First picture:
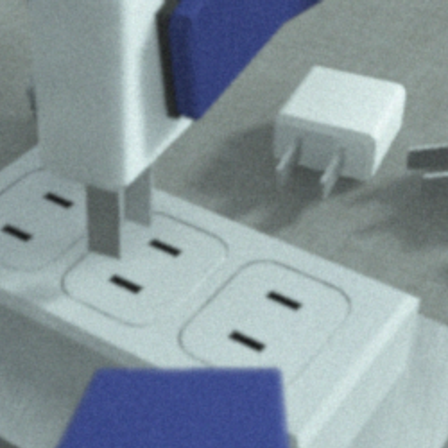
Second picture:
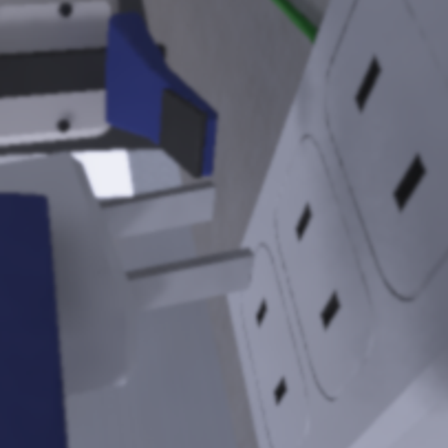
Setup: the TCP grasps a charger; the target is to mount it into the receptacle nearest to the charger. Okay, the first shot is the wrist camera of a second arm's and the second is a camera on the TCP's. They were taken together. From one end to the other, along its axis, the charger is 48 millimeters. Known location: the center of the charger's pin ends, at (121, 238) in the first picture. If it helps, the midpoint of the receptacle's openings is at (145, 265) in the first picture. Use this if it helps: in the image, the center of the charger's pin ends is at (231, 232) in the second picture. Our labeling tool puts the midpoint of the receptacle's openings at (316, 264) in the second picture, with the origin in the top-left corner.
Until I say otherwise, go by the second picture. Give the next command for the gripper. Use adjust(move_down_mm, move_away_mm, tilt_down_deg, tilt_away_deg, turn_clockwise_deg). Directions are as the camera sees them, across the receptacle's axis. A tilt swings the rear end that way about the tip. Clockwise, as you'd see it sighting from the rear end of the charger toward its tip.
adjust(4.6, -2.1, -8, 5, 13)
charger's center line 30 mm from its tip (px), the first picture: (119, 74)
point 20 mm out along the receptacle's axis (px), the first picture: (134, 179)
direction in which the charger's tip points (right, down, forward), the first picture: [-0.10, 0.72, 0.68]
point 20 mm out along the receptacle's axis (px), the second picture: (161, 271)
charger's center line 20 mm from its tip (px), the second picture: (85, 260)
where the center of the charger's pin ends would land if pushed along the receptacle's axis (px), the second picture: (306, 229)
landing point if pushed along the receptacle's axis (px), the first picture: (128, 279)
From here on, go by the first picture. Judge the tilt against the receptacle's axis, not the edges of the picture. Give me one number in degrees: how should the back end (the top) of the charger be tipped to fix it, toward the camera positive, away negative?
+7°
